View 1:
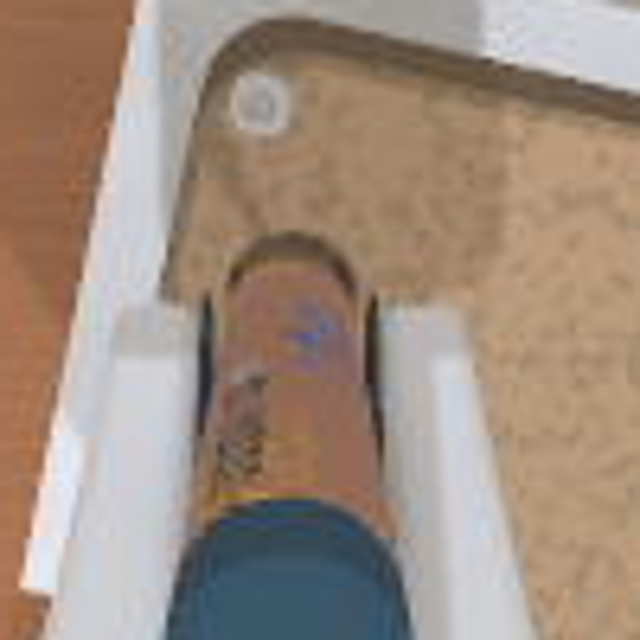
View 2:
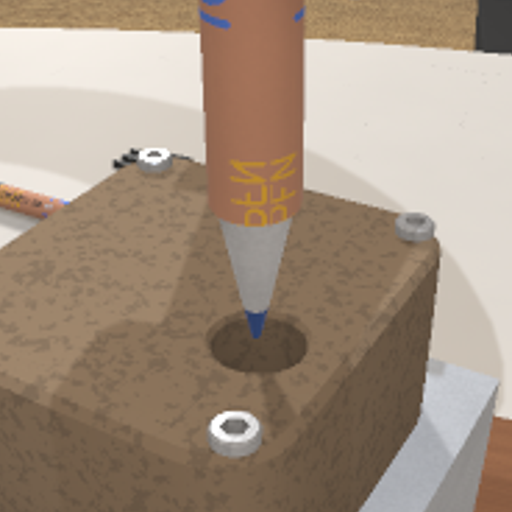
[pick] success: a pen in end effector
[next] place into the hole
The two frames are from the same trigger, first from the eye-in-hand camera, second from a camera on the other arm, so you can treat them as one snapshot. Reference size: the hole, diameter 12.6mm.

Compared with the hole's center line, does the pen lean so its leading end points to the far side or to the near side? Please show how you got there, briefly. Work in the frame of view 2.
Leading end at (256, 335)
30 mm back along its center line: (254, 123)
If it were straight, that would be at (255, 111)
The difference has a component of 10.5 px to the near side
At about 3.56 px/mm, that's 10.5 / 3.56 = 2.9 mm
Its tail end leans asin(2.9 / 30) = 6° that way, so its leading end points to the far side
Answer: Far side
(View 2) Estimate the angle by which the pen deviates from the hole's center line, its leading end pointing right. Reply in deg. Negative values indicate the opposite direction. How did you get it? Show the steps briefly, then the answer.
Leading end at (256, 335)
30 mm back along its center line: (254, 123)
If it were straight, that would be at (255, 111)
The difference has a component of 1.8 px left
At about 9.18 px/mm, that's 1.8 / 9.18 = 0.2 mm
Its tail end leans asin(0.2 / 30) = 0° that way
Answer: 0
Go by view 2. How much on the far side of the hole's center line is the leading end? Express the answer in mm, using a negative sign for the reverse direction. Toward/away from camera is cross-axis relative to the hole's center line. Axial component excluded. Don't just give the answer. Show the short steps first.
View 2: leading end at (256, 335), hole at (259, 340)
View 1: leading end at (289, 283), hole at (290, 296)
Let g be the gap along the axis, d the offset away from view 2's camera, and s the offset to the right in view 2
s ≈ -0.4 mm
In view 2 it looks 0.6 mm out along the axis: 0.81 g + 0.58 d = 0.6
In view 1 it looks -1.2 mm out along the axis: 0.25 g + 0.95 d + 0.2 s = -1.2
Solving: g = 2.0 mm, d = -1.7 mm
Answer: -1.7
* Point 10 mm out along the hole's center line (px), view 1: (293, 323)
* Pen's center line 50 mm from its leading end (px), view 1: (289, 390)
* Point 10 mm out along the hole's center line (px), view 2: (259, 273)
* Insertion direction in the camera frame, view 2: [0.04, 0.85, 0.53]
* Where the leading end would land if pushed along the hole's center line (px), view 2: (256, 348)
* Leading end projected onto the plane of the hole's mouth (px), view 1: (289, 279)
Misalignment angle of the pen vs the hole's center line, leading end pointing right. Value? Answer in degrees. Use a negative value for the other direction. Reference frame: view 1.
1
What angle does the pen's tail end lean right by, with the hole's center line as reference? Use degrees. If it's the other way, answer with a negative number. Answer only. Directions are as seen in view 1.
-1
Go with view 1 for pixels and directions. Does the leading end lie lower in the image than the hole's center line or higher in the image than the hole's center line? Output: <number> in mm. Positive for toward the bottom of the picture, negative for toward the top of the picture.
-1.7
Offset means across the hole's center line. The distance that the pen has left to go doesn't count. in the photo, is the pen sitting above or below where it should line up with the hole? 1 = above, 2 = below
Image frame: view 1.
1
